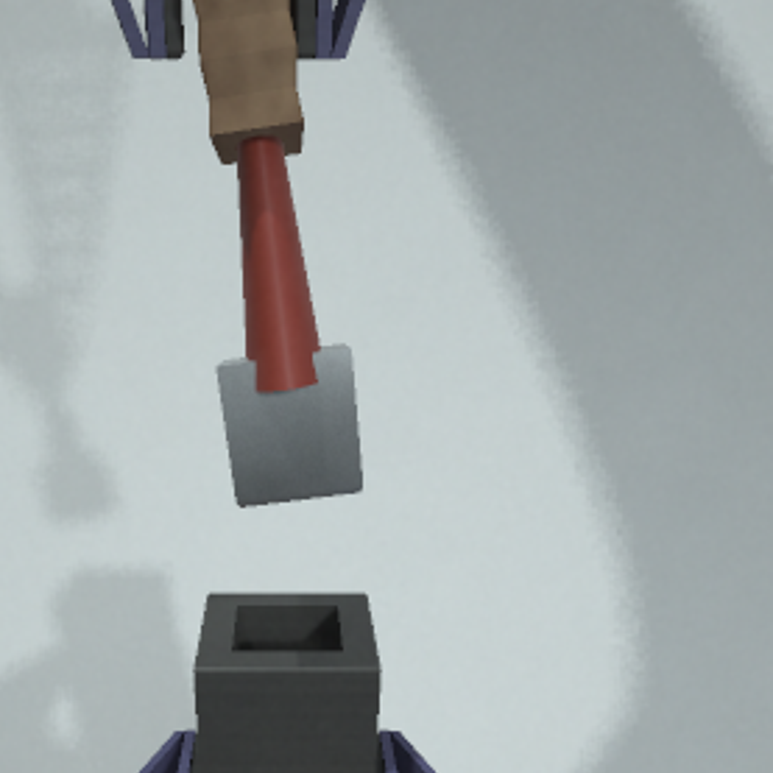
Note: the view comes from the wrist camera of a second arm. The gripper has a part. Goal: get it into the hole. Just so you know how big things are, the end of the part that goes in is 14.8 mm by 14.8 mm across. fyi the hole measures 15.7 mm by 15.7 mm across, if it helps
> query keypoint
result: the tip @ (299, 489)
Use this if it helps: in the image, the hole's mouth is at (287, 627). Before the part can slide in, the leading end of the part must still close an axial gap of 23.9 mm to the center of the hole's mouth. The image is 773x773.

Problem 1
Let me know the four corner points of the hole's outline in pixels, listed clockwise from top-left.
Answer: (237, 605), (337, 605), (343, 651), (231, 651)
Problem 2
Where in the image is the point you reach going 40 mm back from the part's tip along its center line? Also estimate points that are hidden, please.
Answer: (253, 96)
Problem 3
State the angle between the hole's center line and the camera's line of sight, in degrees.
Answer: 64°
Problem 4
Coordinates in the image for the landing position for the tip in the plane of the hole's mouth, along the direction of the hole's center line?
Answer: (298, 661)
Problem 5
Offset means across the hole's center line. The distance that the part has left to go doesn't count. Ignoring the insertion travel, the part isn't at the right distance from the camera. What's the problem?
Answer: It's too close to the camera.
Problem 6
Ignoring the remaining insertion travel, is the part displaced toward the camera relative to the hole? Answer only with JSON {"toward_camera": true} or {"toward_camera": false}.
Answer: {"toward_camera": true}
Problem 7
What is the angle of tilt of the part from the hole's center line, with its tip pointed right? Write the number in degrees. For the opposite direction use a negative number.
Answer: 7
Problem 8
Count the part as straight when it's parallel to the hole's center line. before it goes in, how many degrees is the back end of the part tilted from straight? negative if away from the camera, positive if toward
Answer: -7°
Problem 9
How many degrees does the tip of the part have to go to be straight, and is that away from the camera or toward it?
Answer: 7°, away from the camera
